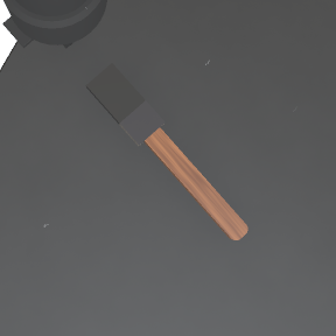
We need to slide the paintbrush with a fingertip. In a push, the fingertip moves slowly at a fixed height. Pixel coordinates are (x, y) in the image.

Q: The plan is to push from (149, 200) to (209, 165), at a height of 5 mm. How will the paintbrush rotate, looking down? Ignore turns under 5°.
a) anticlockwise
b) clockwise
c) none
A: a
